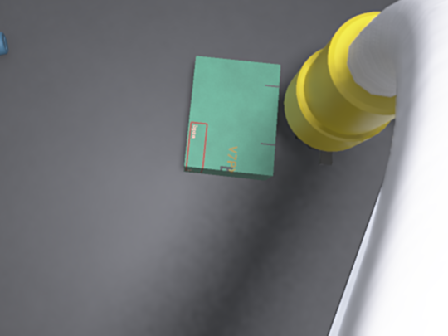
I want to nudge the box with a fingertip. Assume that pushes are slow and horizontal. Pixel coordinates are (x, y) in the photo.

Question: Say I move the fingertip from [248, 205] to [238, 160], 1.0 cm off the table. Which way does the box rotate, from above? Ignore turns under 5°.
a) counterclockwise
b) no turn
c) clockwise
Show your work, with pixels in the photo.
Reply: In the photo, it goes mostly up.
The center of mass is at [231, 119].
The push's line passes through the center of mass.
Pushing up, through the center of mass, slides it with almost no turn.
Answer: b
